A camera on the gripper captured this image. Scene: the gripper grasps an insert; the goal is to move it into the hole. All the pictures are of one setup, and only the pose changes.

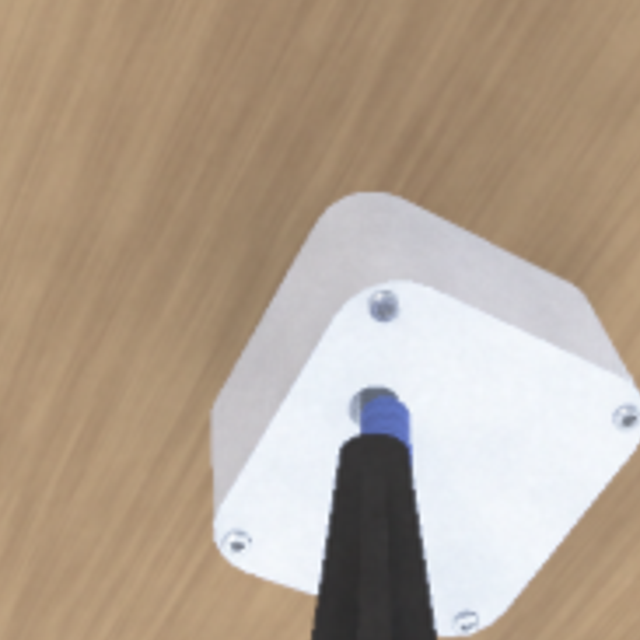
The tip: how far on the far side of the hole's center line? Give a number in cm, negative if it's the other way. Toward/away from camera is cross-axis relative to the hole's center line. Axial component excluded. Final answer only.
-0.39
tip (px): (385, 418)
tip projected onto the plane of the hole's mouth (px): (377, 386)
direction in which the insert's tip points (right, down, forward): [0.00, -0.60, 0.80]

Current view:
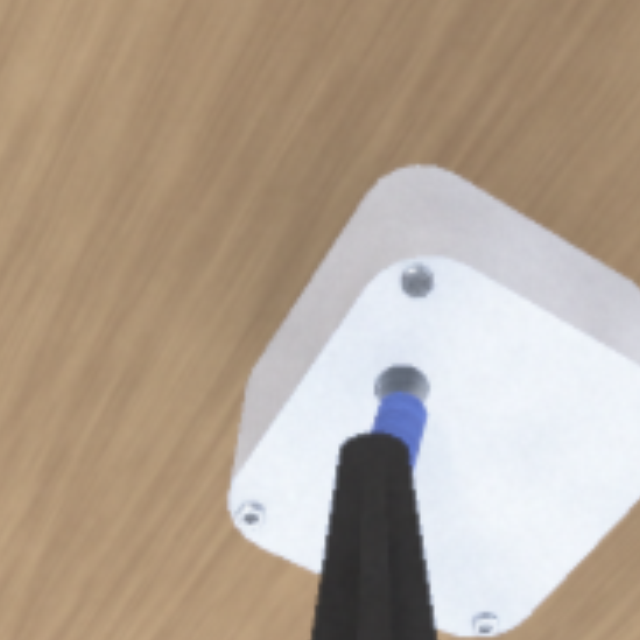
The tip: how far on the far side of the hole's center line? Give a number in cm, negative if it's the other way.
0.13
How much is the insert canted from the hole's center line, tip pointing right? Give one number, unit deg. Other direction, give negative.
11
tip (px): (402, 412)
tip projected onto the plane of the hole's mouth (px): (402, 396)
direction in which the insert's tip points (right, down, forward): [0.19, -0.66, 0.73]

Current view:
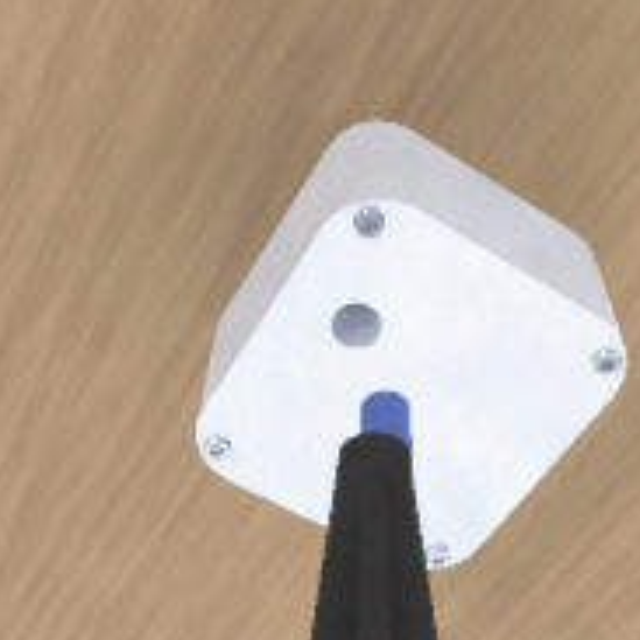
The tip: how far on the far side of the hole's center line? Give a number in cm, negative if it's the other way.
0.21
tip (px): (385, 409)
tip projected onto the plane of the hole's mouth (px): (383, 337)
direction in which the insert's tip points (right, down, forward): [0.00, -0.68, 0.74]

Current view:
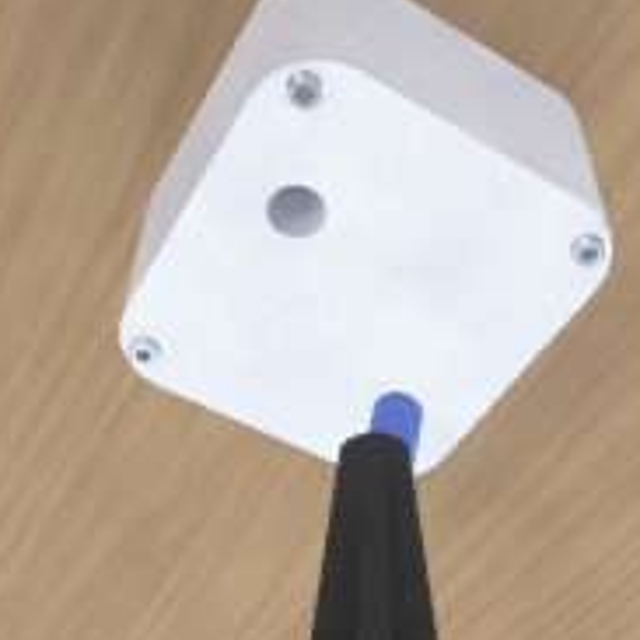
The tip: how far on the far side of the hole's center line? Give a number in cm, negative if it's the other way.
2.70
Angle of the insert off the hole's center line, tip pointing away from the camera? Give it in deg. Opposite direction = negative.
2
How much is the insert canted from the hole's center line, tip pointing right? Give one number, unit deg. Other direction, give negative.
8
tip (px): (398, 411)
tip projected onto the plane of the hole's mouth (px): (396, 366)
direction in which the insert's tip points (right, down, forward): [0.13, -0.66, 0.73]

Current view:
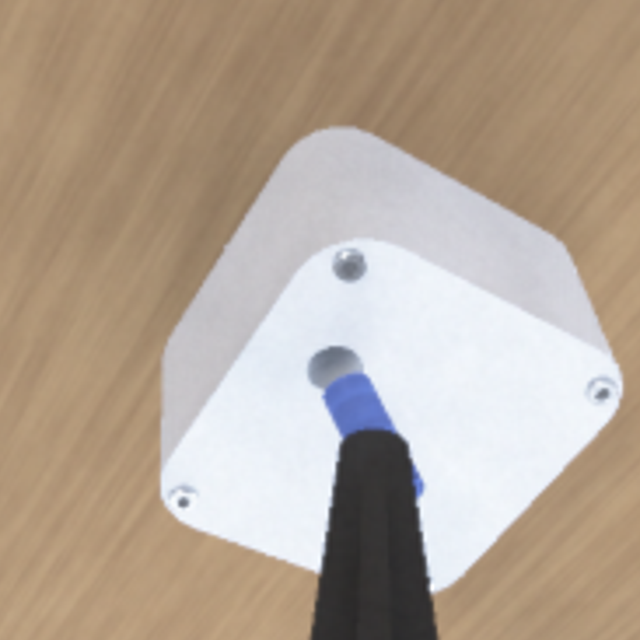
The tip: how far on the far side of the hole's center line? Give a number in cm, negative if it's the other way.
0.04
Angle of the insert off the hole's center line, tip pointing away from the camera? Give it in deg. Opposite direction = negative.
-20
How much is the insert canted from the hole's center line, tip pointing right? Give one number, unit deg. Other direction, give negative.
-16
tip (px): (346, 389)
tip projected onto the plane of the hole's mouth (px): (343, 370)
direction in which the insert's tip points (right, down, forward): [-0.40, -0.81, 0.43]

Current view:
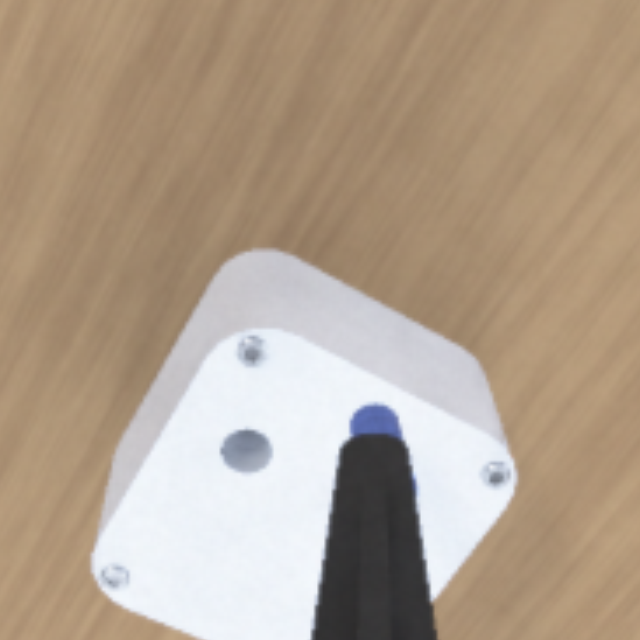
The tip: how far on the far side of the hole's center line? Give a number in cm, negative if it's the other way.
-1.10
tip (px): (374, 425)
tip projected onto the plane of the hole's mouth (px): (368, 385)
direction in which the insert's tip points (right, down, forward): [-0.12, -0.53, 0.84]
